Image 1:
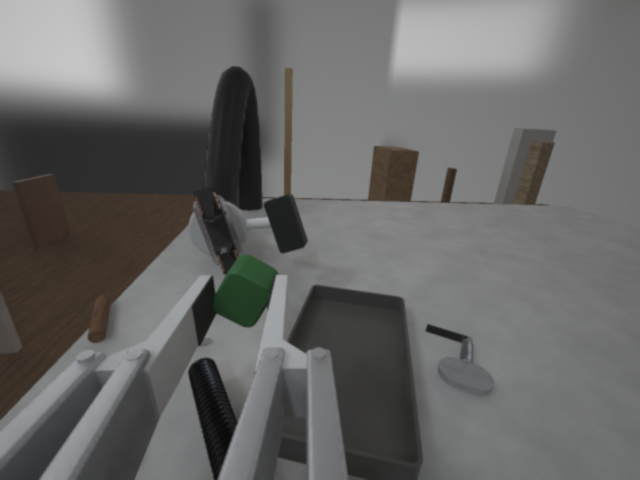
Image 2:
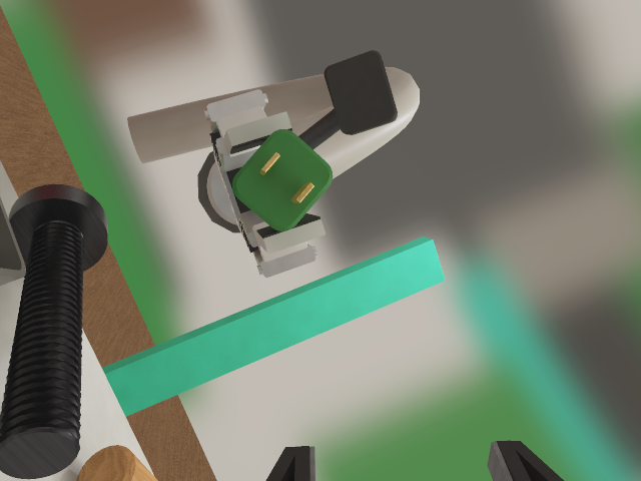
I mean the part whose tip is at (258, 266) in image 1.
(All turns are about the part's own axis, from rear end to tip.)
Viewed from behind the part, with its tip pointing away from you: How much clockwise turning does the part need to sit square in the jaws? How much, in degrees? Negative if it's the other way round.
-31

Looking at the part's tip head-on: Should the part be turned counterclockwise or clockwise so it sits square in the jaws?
Clockwise
